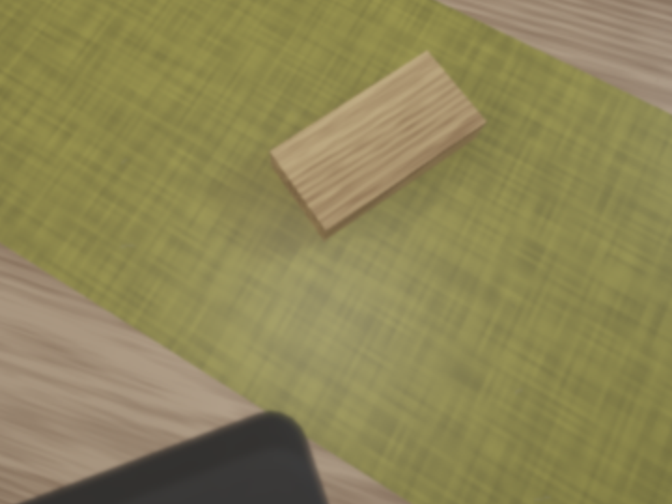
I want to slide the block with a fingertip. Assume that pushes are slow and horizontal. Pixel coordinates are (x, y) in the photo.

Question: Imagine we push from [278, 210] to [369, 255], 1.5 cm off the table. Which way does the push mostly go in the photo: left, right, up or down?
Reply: right

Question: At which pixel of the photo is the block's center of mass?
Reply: [376, 144]

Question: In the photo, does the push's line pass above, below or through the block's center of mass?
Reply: Below it

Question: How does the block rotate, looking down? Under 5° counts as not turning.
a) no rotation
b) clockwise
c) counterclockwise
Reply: c
